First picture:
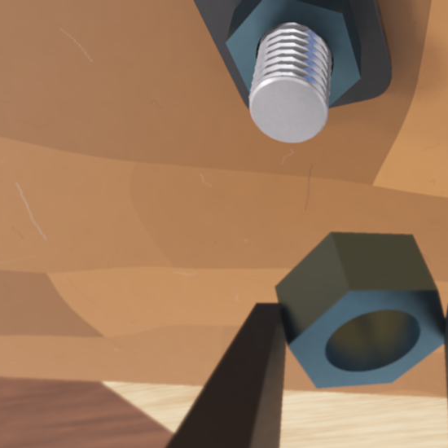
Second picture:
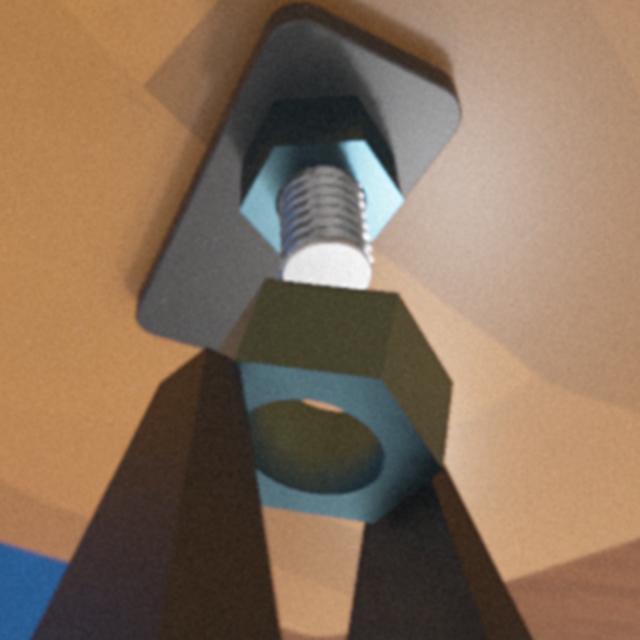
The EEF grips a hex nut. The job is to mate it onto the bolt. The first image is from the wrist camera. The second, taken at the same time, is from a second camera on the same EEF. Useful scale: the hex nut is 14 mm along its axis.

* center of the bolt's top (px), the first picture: [288, 112]
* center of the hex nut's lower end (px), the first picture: [354, 284]
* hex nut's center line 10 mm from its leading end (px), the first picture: [368, 326]
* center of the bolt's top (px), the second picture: [326, 276]
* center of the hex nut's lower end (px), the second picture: [332, 365]
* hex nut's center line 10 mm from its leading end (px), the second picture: [316, 426]
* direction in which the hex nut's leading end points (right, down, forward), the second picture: [0.20, -0.75, 0.63]
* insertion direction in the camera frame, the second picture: [-0.05, -0.83, 0.56]
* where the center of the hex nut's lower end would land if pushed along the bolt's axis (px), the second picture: [319, 187]
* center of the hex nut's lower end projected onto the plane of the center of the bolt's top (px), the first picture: [356, 163]
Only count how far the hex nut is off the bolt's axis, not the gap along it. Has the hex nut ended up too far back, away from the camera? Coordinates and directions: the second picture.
No
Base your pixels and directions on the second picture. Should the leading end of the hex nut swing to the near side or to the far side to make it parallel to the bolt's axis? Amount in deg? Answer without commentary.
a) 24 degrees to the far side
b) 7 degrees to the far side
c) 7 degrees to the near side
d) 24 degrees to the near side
c
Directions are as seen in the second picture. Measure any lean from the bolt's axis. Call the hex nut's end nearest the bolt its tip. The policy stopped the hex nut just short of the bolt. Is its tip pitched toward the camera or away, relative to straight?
Its tip is pitched away from the camera.
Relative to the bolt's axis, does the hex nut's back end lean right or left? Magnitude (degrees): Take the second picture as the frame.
left, 14 degrees
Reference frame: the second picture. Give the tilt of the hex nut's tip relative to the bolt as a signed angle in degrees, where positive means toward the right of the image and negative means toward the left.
+14°
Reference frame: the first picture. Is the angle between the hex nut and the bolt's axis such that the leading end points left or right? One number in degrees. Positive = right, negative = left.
-14
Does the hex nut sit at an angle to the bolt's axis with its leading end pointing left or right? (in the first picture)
left
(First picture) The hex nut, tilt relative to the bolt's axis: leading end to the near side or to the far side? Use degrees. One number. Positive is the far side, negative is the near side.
7
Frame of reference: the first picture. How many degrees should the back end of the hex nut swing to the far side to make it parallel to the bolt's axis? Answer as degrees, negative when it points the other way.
7
